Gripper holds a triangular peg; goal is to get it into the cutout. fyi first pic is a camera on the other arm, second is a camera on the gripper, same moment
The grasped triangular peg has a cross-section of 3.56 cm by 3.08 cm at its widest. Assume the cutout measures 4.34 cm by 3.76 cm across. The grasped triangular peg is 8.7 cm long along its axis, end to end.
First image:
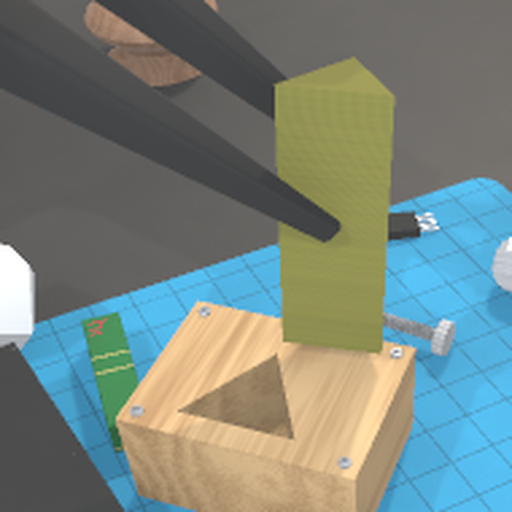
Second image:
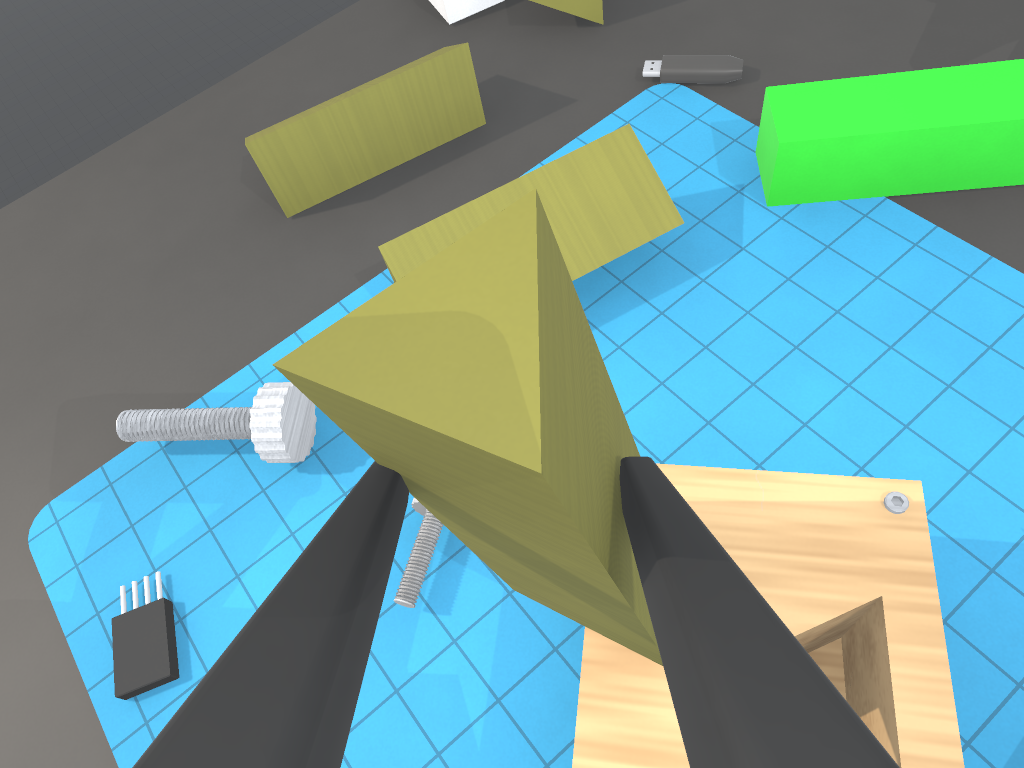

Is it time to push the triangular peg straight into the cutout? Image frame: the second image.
No. Tilt the triangular peg's rear end 9° right, pivoting on its tip. Turn it 8° clockwise, as seen from its rear end. Move the triangular peg 3.54 cm right and 2.38 cm toward the bottom of the picture. Then slide it straight in.
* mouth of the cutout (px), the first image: (249, 400)
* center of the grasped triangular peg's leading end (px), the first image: (337, 332)
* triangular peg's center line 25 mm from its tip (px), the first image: (338, 269)
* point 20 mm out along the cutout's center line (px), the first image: (242, 356)
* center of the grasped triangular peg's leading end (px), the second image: (611, 580)
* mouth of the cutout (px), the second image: (820, 708)
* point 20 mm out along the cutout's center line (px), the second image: (845, 689)
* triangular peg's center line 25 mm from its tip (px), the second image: (582, 537)
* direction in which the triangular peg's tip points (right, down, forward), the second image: [0.31, 0.51, 0.80]
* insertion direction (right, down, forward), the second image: [0.15, 0.52, 0.84]
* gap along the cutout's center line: 0.35 cm
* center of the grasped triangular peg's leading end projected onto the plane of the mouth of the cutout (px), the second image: (612, 585)
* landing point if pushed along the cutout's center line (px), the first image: (338, 340)
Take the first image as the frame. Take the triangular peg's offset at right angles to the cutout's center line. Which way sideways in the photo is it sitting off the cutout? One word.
right
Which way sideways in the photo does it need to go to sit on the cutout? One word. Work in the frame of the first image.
left
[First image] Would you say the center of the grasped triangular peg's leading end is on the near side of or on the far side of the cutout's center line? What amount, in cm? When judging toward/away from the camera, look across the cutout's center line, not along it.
2.70 cm to the far side
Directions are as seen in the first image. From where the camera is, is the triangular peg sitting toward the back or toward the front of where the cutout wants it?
back
